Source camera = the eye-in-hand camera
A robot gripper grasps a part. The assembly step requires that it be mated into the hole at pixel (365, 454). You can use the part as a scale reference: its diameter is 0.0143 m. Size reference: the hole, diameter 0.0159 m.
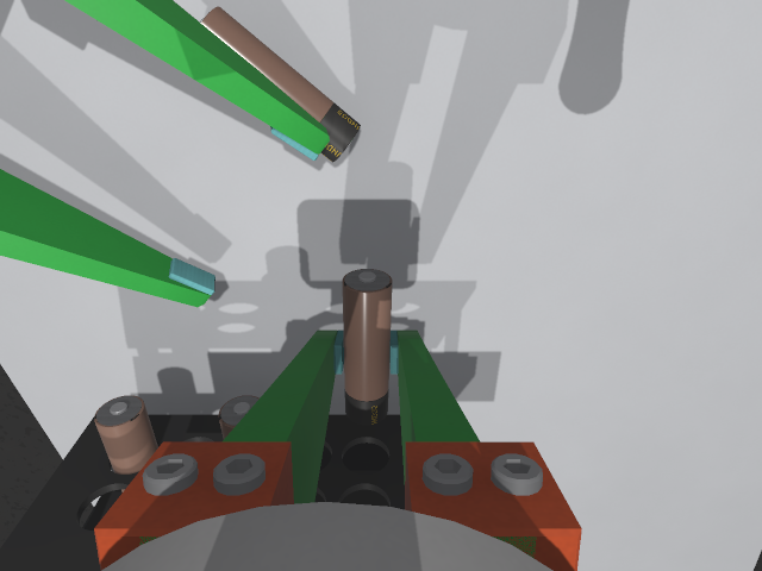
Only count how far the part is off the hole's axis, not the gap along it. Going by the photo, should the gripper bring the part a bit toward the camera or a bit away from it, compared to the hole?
A bit toward the camera, 8.1 mm.
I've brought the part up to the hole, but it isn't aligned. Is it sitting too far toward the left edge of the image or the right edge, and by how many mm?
The right edge, 0.6 mm
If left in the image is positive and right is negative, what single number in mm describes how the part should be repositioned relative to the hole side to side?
+0.6 mm
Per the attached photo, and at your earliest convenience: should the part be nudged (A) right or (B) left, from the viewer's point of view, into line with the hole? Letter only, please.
B
